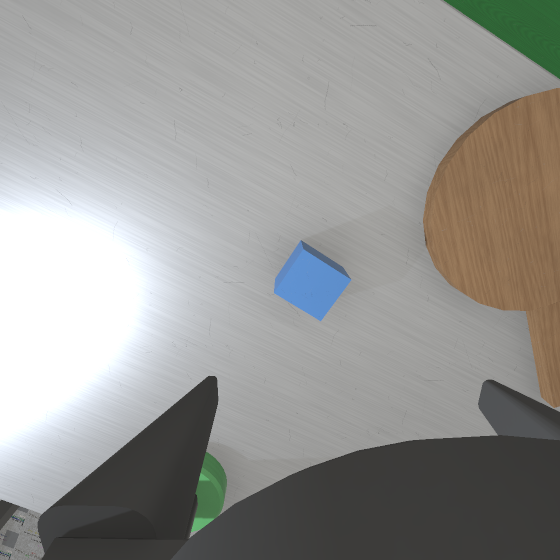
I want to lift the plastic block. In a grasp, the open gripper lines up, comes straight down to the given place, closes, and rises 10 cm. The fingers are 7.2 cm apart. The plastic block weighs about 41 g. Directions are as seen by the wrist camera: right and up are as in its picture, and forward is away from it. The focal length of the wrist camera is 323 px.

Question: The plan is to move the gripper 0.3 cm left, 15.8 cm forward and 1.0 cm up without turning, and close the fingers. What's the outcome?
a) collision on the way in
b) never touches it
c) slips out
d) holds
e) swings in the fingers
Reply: c

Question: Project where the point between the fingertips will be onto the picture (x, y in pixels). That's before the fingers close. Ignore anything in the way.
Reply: (301, 307)

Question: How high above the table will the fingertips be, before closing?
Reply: 0.9 cm
